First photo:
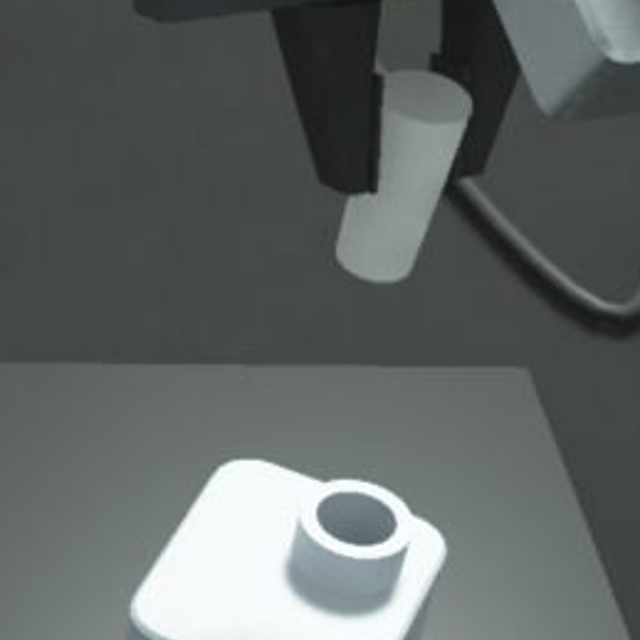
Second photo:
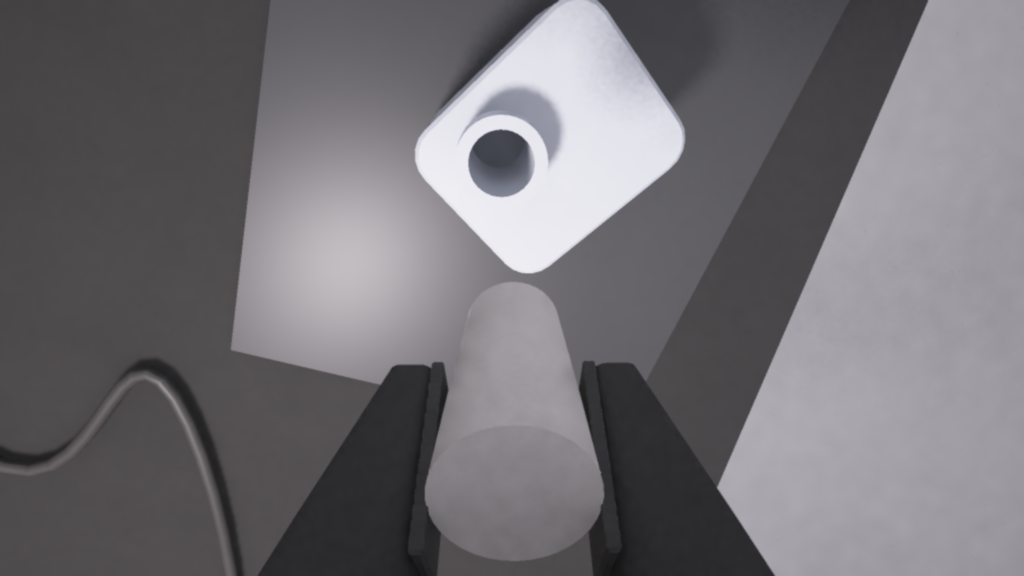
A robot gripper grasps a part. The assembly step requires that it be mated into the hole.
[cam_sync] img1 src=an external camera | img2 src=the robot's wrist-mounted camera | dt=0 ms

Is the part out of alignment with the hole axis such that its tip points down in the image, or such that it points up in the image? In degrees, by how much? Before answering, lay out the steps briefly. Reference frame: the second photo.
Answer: Tip at x=513, y=324
30 mm back along its center line: x=513, y=422
If it were straight, that would be at x=524, y=429
The difference has a component of 7.1 px up in the image
At about 5.69 px/mm, that's 7.1 / 5.69 = 1.2 mm
Its tail end leans asin(1.2 / 30) = 2° that way, so its tip points down in the image
=> down, 2 degrees

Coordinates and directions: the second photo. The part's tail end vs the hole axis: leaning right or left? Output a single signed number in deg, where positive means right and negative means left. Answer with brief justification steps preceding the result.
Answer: Tip at x=513, y=324
30 mm back along its center line: x=513, y=422
If it were straight, that would be at x=524, y=429
The difference has a component of 10.5 px left
At about 7.23 px/mm, that's 10.5 / 7.23 = 1.5 mm
Its tail end leans asin(1.5 / 30) = 3° that way, so its tip points right
=> -3

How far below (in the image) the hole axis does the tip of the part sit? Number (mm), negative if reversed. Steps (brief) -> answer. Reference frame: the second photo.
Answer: Tip at x=513, y=324, hole at x=501, y=164
Gap along the axis ≈ 66.0 mm
Pushed straight in, it lands at x=501, y=220
Its miss has a component of 55.9 px down in the image
Scale that way ≈ 3.3 px/mm
Offset = 55.9 / 3.3 = 16.9 mm
=> 16.9
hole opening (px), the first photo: x=356, y=518
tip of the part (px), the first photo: x=373, y=257
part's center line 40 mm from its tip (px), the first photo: x=420, y=111
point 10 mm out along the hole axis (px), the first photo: x=364, y=487
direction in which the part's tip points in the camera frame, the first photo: [-0.11, 0.71, 0.70]
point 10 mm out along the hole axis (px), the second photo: x=502, y=171
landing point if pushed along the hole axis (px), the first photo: x=322, y=473

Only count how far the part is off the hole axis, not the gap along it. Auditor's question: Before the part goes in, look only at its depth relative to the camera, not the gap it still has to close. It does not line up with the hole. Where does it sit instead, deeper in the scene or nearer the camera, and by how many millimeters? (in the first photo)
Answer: Deeper in the scene, 13.4 mm

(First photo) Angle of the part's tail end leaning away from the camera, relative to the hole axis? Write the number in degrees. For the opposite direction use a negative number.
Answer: 0
